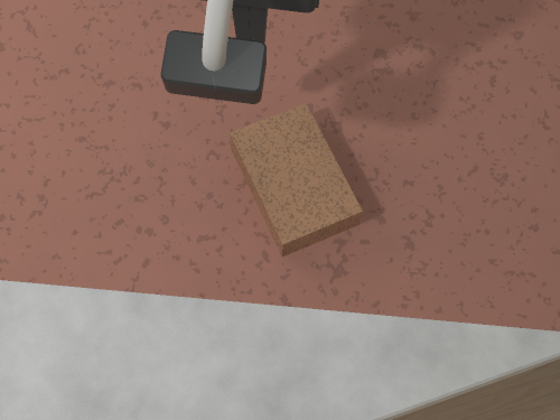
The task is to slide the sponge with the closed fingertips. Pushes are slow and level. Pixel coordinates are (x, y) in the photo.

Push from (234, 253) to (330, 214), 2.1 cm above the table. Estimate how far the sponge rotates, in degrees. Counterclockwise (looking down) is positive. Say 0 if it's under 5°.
37
